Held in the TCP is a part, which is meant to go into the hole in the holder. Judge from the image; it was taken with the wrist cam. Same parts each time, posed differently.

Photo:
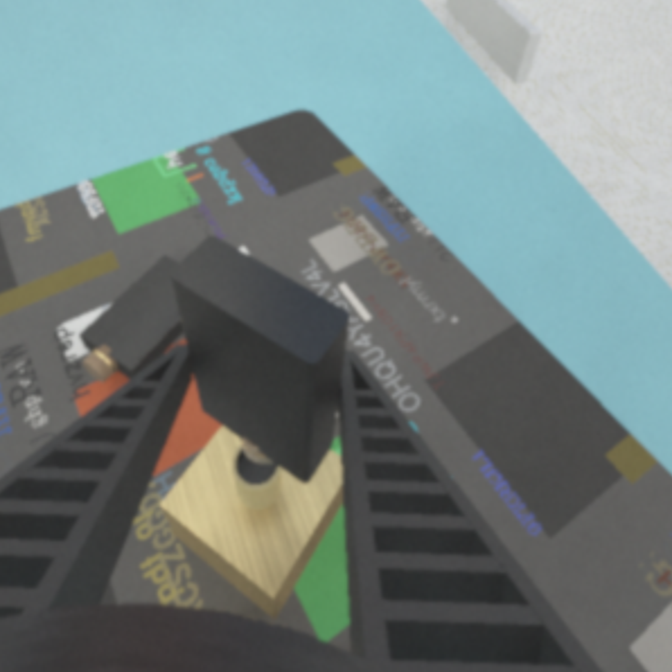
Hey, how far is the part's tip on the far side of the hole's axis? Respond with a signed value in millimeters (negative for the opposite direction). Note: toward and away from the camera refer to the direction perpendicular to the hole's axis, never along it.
-13.3
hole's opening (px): [257, 462]

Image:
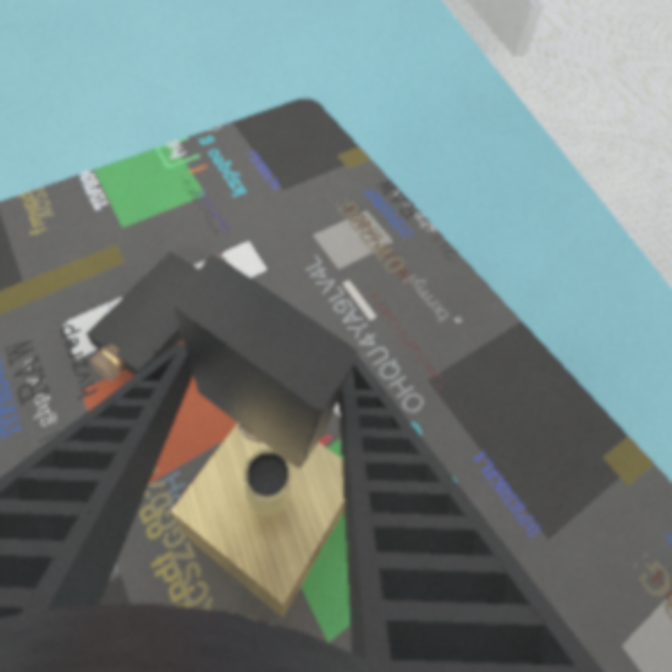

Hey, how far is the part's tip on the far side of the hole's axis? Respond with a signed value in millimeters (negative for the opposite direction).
0.3
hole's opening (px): [267, 473]

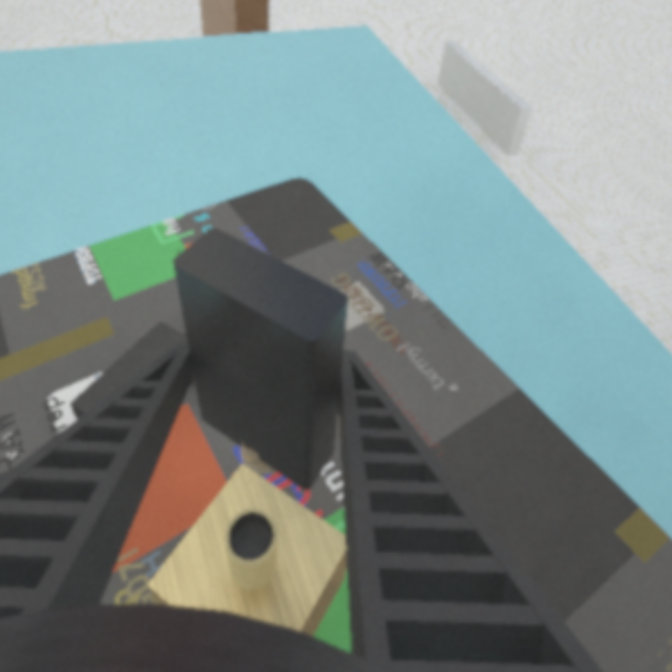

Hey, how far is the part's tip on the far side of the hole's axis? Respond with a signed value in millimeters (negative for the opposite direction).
-1.6
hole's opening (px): [251, 535]

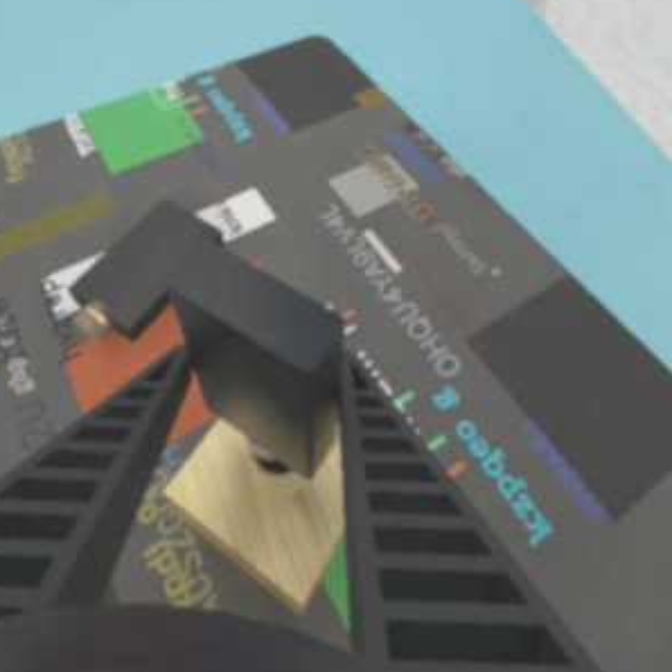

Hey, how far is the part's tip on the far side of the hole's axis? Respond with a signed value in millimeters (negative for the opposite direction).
2.6
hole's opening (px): [280, 446]

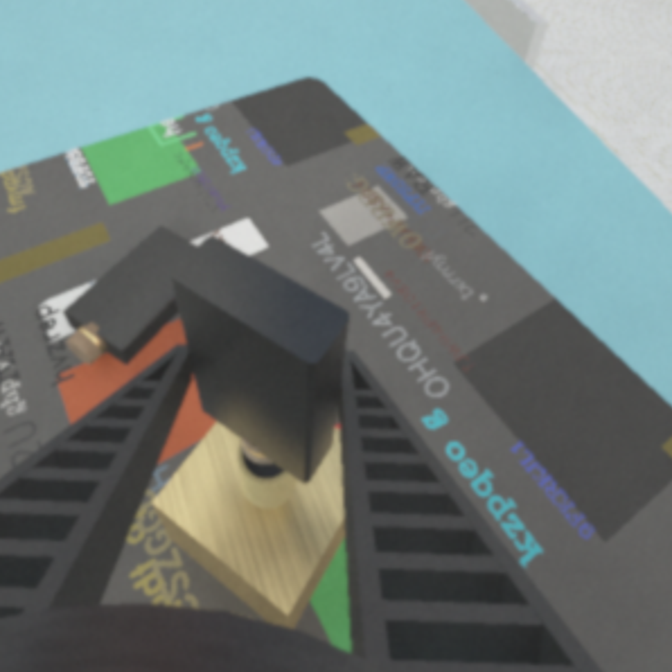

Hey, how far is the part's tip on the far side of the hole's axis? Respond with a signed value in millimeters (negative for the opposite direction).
0.0
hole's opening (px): [267, 452]

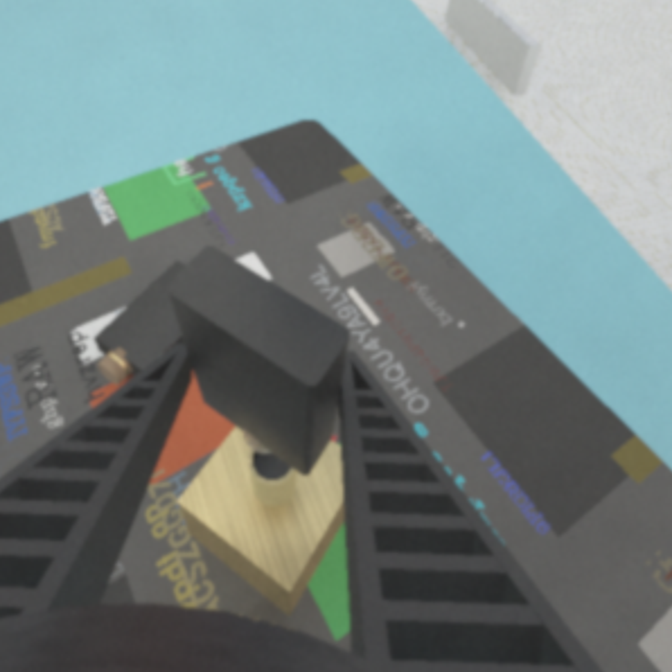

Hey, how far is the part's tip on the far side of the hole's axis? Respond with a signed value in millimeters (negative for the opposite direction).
-13.4
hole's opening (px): [273, 458]

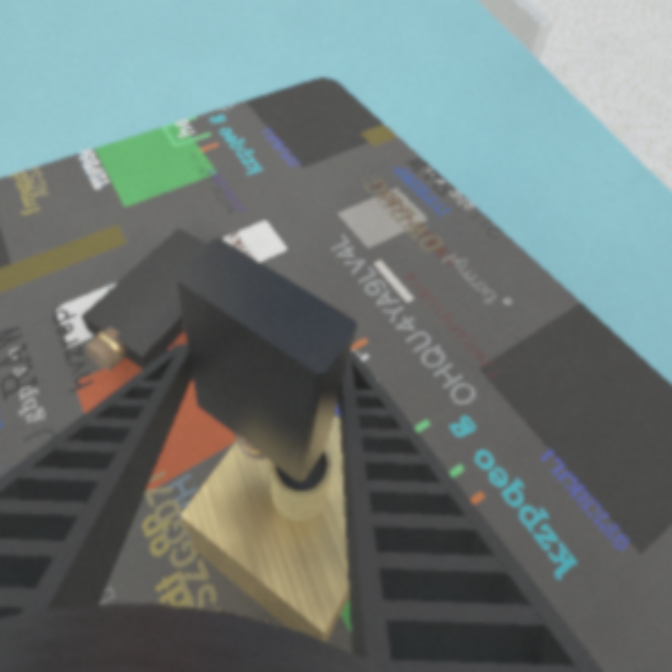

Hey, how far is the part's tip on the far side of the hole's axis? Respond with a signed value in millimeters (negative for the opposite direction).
7.5
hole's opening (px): [301, 463]

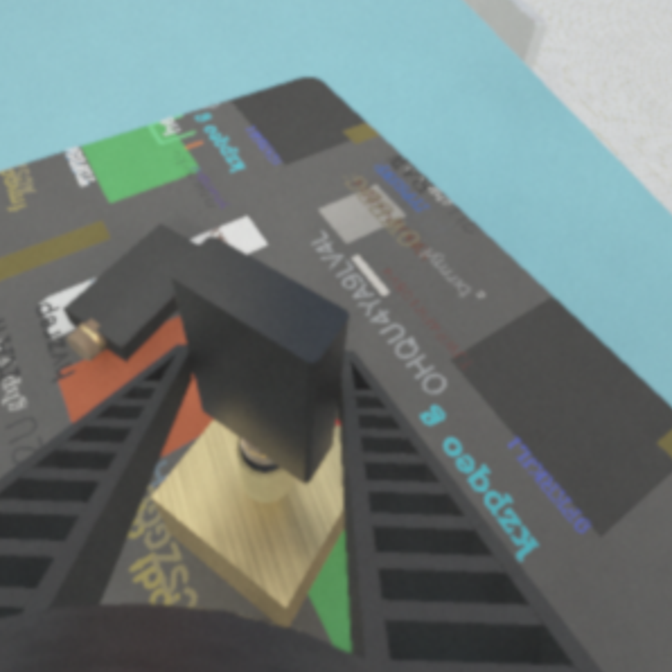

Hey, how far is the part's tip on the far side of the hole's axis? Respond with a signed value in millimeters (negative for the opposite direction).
-2.4
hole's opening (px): [265, 446]
